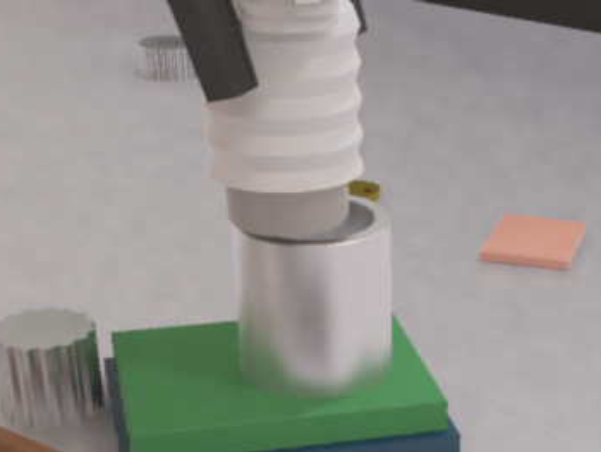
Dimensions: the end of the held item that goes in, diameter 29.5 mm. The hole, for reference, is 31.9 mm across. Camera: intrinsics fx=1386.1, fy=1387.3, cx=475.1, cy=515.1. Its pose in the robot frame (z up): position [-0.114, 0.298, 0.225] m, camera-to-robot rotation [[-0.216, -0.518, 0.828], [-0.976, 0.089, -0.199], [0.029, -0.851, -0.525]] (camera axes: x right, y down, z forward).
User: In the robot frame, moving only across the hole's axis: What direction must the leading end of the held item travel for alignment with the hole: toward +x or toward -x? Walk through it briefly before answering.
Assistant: Move to the right ≈ 5.7 mm, along [-0.10, -1.00, 0.00]
Move away from the viewer ≈ 6.8 mm, along [1.00, -0.10, 0.00]
x: 5.7 × -0.1 + 6.8 × 1.0 = 6.2 mm
Final answer: +x
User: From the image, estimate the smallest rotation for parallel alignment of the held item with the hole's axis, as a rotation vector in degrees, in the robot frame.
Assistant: [1, -1, 0]
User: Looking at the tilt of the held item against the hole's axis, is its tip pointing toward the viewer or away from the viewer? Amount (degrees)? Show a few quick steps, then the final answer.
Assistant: Tip at (288, 217)
30 mm back along its center line: (281, 92)
If it were straight, that would be at (283, 93)
The difference has a component of 0.6 px away from the viewer
At about 1.15 px/mm, that's 0.6 / 1.15 = 0.5 mm
Its tail end leans asin(0.5 / 30) = 1° that way, so its tip points toward the viewer
Final answer: Toward, 1°
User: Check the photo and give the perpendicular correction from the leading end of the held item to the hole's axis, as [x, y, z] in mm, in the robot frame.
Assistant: [6.2, -6.3, 0.0]
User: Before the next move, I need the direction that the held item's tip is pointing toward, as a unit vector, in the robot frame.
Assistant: [-0.02, -0.01, -1.00]
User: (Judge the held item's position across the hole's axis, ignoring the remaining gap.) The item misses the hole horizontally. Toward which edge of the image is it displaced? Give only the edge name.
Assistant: left
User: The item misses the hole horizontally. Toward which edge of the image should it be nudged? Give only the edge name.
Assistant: right
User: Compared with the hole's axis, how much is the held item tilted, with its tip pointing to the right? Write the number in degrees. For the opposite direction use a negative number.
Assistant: 1
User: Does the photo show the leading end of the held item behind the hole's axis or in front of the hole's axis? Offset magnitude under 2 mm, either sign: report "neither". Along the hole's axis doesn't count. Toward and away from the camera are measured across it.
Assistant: In front
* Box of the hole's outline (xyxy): [247, 196, 375, 239]
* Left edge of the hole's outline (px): (247, 218)
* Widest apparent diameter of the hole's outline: 128 px
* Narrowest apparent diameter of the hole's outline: 44 px
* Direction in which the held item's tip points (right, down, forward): [-0.02, 0.86, 0.51]
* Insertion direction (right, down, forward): [-0.03, 0.85, 0.52]
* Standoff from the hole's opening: 2.4 mm
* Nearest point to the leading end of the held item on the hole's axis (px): (311, 207)
